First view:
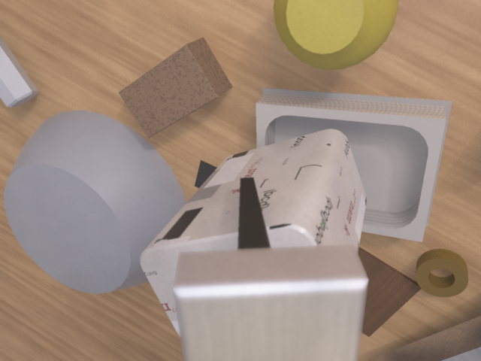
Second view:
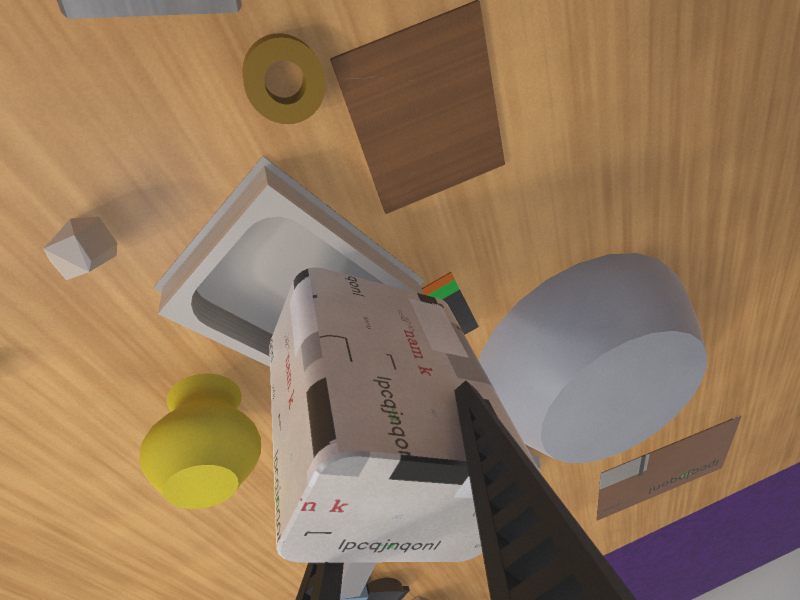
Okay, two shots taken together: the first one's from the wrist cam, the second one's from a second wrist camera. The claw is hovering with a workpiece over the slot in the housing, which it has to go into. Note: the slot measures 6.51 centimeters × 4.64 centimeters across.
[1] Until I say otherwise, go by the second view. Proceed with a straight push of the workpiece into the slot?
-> No. Swing the workpiece's back end 2° right, pivoting on its leading end. Roll it 21° clockwise, as seen from its back end. Move the workpiece 16.3 mm left and 12.3 mm to the near side. Then guide it straight in.

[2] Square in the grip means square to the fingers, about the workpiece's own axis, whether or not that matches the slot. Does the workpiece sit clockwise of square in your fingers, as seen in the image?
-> No

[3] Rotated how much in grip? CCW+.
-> +21°

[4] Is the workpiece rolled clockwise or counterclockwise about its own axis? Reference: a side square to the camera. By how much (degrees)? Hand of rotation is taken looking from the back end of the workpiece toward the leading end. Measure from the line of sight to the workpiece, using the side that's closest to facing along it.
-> clockwise, 35°
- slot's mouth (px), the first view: (339, 173)
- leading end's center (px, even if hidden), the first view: (291, 183)
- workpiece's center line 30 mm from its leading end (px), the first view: (273, 218)
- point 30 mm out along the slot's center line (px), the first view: (324, 209)
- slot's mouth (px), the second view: (306, 308)
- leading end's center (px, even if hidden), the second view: (361, 328)
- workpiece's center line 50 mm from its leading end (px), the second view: (393, 439)
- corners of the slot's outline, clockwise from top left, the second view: (270, 202), (416, 306), (332, 387), (176, 311)
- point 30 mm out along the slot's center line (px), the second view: (319, 369)
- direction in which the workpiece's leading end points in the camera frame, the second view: [-0.24, -0.56, 0.79]
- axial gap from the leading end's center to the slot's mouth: 3.4 mm
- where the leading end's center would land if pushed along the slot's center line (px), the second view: (359, 322)
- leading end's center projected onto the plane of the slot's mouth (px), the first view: (293, 179)

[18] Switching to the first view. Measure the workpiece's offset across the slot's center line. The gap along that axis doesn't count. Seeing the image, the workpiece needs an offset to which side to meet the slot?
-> The right

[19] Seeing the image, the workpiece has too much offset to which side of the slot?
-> The left
